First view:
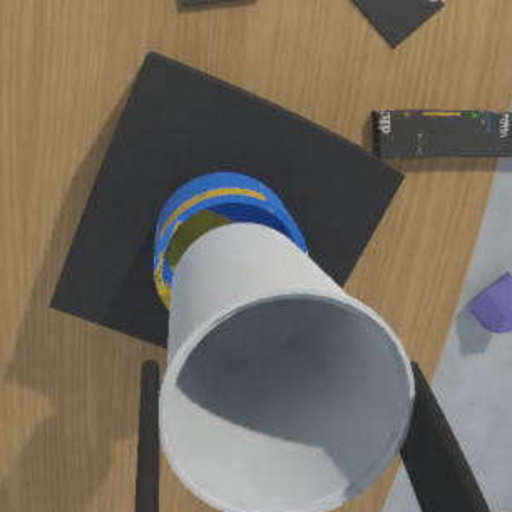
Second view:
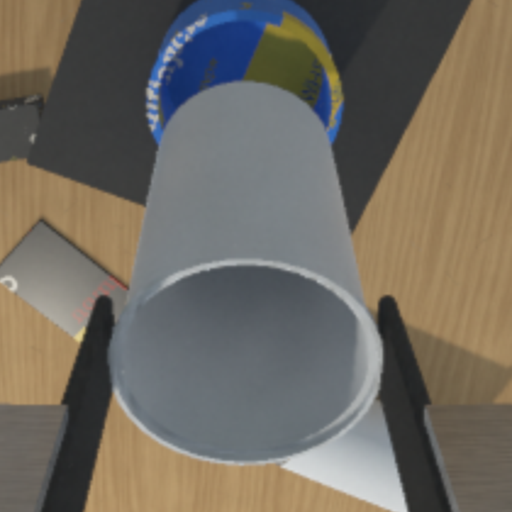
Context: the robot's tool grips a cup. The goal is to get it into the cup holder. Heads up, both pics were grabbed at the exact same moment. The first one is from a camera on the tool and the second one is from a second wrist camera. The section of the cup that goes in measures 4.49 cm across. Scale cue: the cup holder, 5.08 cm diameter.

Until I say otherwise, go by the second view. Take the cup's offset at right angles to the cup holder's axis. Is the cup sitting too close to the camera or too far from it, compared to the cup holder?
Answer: Too far

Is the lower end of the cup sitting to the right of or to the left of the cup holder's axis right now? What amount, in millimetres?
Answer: 0.0 mm

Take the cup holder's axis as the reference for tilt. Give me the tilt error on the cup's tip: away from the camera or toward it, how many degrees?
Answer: Toward the camera, 7°

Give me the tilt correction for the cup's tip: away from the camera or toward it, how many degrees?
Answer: Away from the camera, 7°
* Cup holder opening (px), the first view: (232, 269)
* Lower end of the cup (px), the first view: (242, 293)
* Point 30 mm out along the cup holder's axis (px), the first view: (241, 304)
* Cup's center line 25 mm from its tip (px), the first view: (253, 319)
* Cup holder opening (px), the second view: (244, 105)
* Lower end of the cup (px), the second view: (244, 160)
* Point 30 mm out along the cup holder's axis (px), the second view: (244, 141)
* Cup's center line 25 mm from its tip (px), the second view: (245, 212)
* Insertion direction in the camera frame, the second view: [0.00, -0.50, 0.86]
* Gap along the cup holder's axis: 32.0 mm
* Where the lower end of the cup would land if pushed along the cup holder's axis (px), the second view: (244, 120)
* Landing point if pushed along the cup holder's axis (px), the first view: (232, 257)

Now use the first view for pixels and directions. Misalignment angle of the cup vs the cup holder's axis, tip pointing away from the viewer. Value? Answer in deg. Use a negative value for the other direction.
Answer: +7
